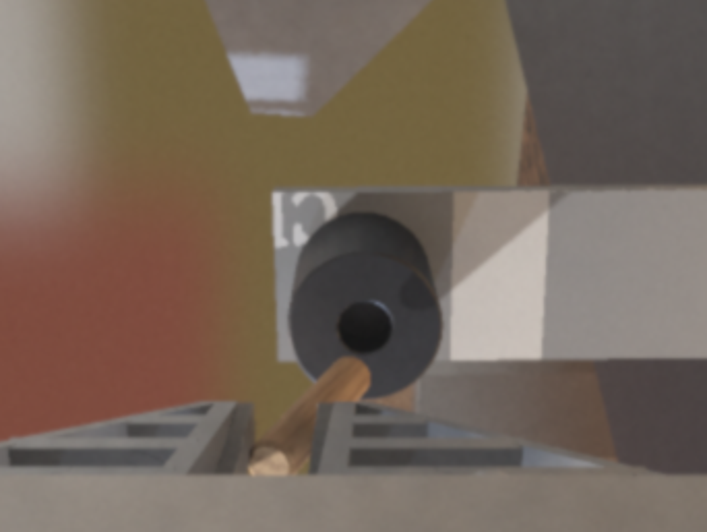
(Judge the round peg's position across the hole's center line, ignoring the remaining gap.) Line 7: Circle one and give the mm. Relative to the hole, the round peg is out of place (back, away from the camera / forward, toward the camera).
Back, away from the camera, 3.5 mm
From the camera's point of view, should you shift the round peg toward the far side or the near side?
The near side
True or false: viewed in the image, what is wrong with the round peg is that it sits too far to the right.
False
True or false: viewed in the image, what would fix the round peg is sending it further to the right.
True
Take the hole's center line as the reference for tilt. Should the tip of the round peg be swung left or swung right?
It should be swung left.
